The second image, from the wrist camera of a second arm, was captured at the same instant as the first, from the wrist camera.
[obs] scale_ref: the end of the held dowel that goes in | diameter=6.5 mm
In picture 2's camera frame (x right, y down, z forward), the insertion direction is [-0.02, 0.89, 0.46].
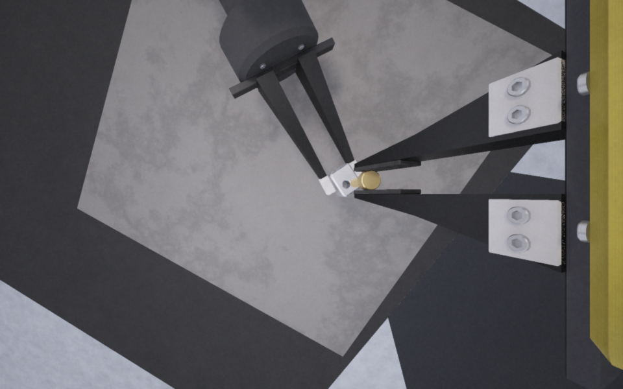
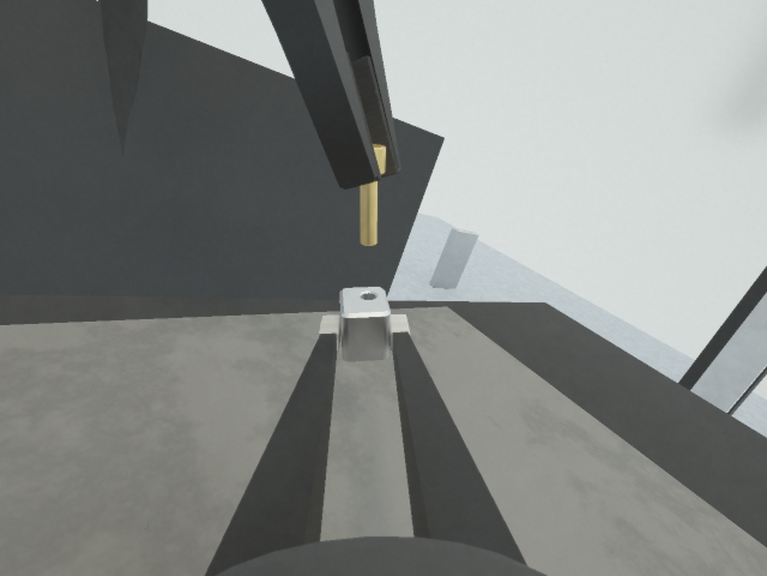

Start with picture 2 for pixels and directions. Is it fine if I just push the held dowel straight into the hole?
Yes. It's lined up and straight, so guide it straight in.
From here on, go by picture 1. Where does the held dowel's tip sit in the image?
(354, 183)
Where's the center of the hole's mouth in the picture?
(346, 184)
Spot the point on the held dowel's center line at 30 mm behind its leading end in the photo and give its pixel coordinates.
(368, 180)
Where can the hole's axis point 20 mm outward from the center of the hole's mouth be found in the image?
(353, 183)
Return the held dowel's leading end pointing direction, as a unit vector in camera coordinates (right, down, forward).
[-0.10, 0.00, 0.99]
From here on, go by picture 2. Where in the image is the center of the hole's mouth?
(368, 295)
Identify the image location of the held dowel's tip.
(368, 243)
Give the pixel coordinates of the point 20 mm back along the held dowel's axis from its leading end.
(368, 191)
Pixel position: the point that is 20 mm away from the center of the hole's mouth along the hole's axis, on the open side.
(368, 250)
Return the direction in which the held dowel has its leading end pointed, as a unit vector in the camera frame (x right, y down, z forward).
[-0.02, 0.89, 0.46]
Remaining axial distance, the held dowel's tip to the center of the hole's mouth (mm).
23 mm
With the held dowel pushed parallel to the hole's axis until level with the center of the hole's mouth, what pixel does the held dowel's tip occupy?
(368, 295)
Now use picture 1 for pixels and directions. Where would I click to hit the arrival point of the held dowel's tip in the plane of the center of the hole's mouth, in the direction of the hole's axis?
(346, 184)
